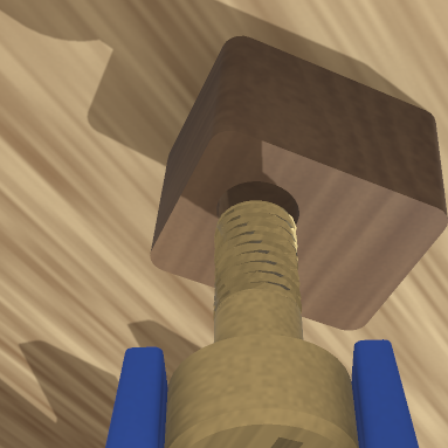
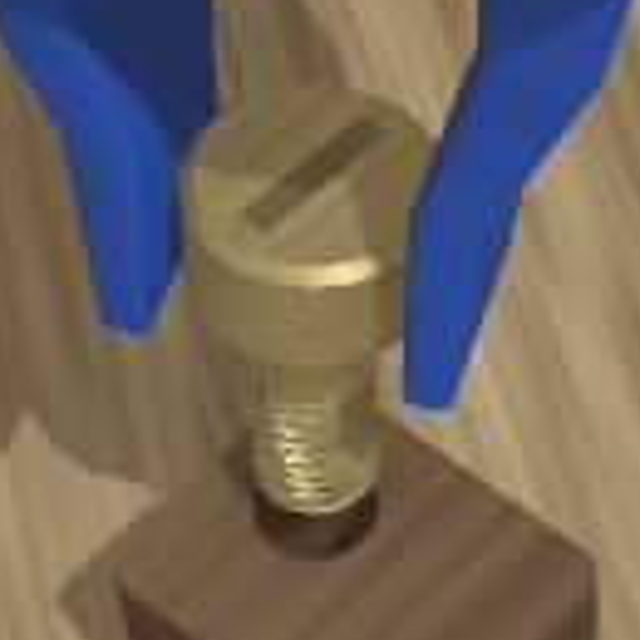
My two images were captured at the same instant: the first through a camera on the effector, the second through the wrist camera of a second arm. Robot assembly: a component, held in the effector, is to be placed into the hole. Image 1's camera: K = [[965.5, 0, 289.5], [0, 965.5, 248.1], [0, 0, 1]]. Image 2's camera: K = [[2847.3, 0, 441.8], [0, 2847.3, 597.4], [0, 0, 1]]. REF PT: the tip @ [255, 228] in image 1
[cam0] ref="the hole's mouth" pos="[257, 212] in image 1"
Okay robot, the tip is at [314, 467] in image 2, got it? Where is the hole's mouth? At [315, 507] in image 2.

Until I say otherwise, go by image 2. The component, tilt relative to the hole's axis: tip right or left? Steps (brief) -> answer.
Tip at [314, 467]
30 mm back along its center line: [313, 264]
If it were straight, that would be at [287, 264]
The difference has a component of 26.3 px right
At about 11.42 px/mm, that's 26.3 / 11.42 = 2.3 mm
Its tail end leans asin(2.3 / 30) = 4° that way, so its tip points left
Final answer: Left
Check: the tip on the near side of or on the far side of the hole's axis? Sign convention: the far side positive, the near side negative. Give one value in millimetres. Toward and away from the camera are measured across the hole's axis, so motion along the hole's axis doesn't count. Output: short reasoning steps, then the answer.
Image 2: tip at [314, 467], hole at [315, 507]
Image 1: tip at [255, 228], hole at [257, 212]
Let g be the gap along the axis, d the offset away from image 2's camera, and s the offset to the right in image 2
s ≈ 0.5 mm
In image 2 it looks 3.9 mm out along the axis: 0.58 g + 0.81 d = 3.9
In image 1 it looks 2.4 mm out along the axis: 0.69 g - 0.64 d - 0.34 s = 2.4
Solving: g = 4.9 mm, d = 1.3 mm
Final answer: 1.3
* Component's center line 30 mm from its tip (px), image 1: [260, 393]
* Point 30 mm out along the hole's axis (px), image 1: [245, 372]
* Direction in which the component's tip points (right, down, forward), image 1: [-0.05, -0.70, 0.72]
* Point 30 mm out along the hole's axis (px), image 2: [288, 311]
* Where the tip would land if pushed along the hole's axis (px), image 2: [318, 496]
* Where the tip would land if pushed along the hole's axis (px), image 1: [257, 206]
